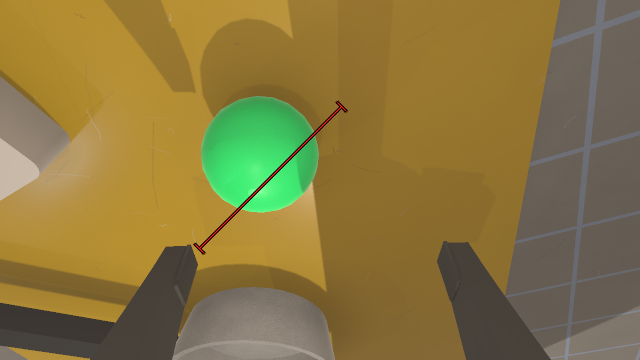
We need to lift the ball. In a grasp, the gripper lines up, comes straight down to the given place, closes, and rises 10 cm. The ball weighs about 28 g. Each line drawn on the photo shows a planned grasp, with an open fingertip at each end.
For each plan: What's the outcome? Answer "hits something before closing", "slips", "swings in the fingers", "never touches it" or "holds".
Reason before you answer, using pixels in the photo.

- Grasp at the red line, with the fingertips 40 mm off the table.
Open fingertips: [199, 248] and [341, 106]
Way in: clear.
The fingers overlap it by 4 mm from their tips.
They meet a corner or a slope.
That's too steep for friction to hold.
Answer: slips
